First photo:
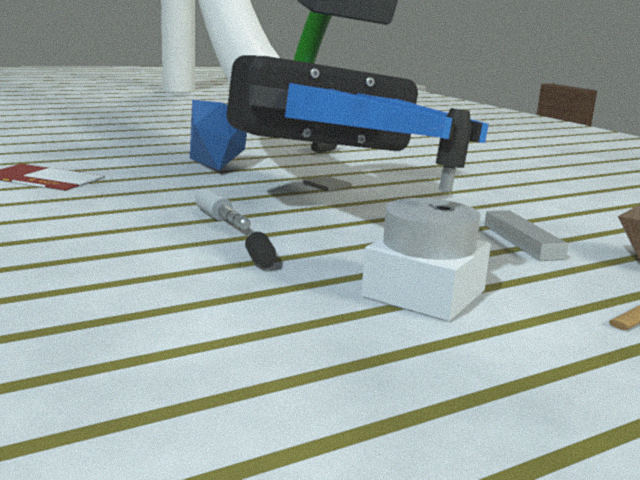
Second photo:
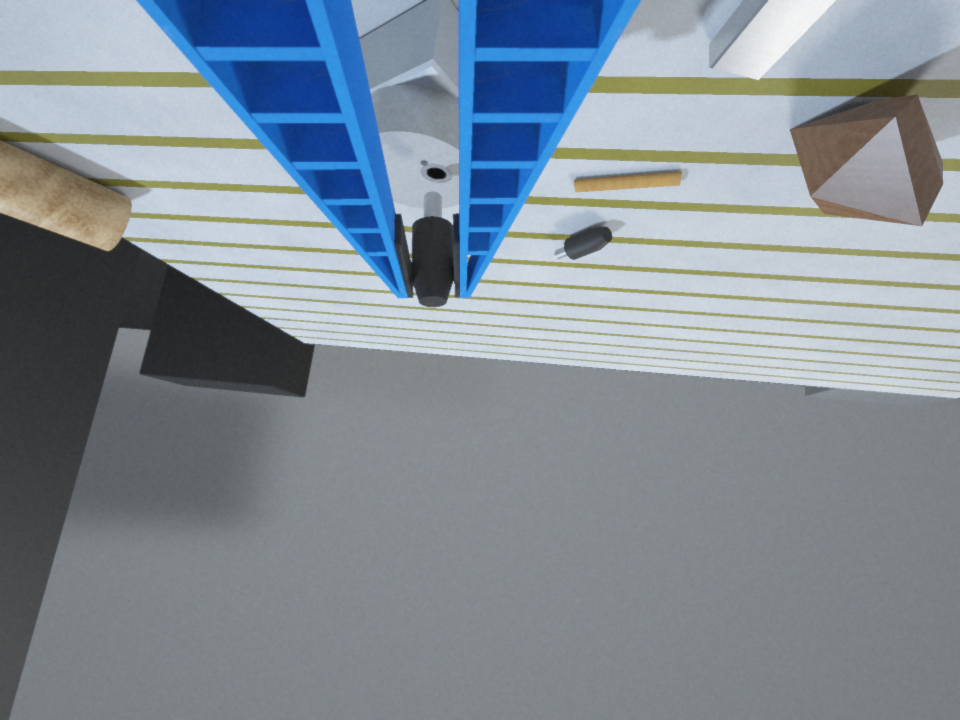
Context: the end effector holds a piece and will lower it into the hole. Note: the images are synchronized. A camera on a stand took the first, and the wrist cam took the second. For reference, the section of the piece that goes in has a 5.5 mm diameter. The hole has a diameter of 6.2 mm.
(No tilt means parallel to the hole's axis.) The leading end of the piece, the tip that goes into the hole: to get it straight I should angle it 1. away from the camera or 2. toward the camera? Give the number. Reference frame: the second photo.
2

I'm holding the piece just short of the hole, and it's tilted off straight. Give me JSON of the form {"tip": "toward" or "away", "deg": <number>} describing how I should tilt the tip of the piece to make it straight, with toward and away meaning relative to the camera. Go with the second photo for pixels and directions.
{"tip": "toward", "deg": 5}

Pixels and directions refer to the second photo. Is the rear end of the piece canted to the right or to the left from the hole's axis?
right

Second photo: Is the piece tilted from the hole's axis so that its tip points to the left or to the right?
left
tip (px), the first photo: (444, 191)
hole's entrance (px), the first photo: (443, 208)
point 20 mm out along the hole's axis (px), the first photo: (448, 161)
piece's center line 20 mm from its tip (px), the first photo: (453, 143)
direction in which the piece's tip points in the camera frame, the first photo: [-0.14, 0.97, 0.21]
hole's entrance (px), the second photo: (436, 173)
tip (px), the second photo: (432, 195)
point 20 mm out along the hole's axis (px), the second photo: (427, 234)
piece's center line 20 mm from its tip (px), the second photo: (432, 255)
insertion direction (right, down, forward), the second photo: [0.11, -0.97, 0.22]
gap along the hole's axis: 7.2 mm
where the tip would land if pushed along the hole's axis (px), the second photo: (435, 173)
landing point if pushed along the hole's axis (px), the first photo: (443, 208)
